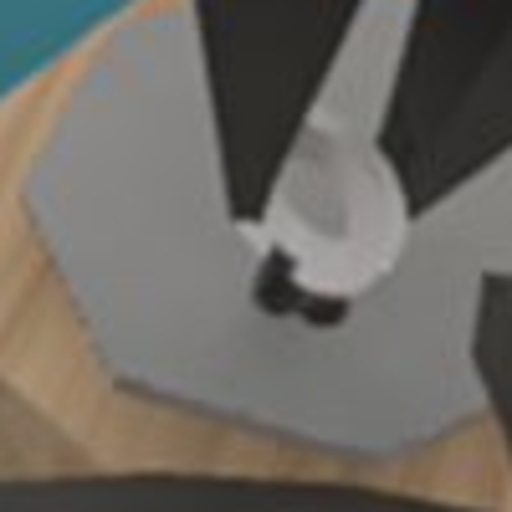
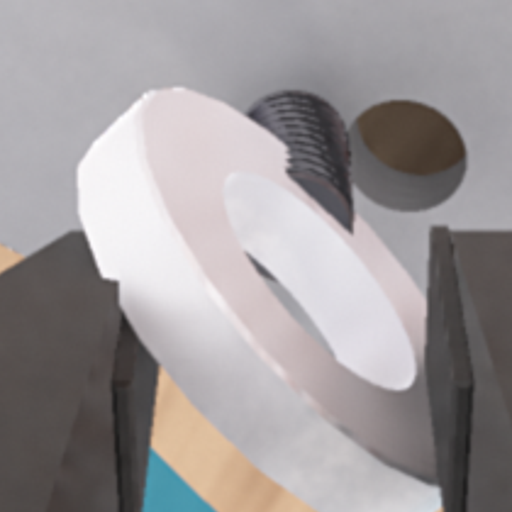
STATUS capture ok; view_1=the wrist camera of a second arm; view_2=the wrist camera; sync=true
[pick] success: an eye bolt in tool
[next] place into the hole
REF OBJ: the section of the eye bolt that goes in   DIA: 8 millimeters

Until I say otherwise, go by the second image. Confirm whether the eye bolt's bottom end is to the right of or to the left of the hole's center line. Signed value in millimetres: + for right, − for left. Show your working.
Tip at [291, 141], hole at [404, 157]
Gap along the axis ≈ 1.5 mm
Pushed straight in, it lands at [296, 131]
Its miss has a component of 110.0 px left
Scale that way ≈ 14.54 px/mm
Offset = 110.0 / 14.54 = 7.6 mm
Final answer: -7.6

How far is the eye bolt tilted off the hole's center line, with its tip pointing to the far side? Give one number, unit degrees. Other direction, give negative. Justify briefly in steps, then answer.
Tip at [291, 141]
30 mm back along its center line: [291, 367]
If it were straight, that would be at [180, 387]
The difference has a component of 52.0 px to the near side
At about 14.63 px/mm, that's 52.0 / 14.63 = 3.6 mm
Its tail end leans asin(3.6 / 30) = 7° that way, so its tip points to the far side
Final answer: 7

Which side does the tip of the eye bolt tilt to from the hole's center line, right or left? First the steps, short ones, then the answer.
Tip at [291, 141]
30 mm back along its center line: [291, 367]
If it were straight, that would be at [180, 387]
The difference has a component of 96.8 px right
At about 18.3 px/mm, that's 96.8 / 18.3 = 5.3 mm
Its tail end leans asin(5.3 / 30) = 10° that way, so its tip points left
Final answer: left
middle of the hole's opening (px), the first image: [323, 305]
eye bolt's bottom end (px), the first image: [275, 298]
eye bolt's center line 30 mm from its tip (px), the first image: [325, 165]
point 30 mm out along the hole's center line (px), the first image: [338, 184]
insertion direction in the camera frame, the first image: [0.05, 0.52, 0.85]
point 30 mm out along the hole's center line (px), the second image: [320, 405]
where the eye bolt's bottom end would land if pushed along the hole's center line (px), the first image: [274, 303]
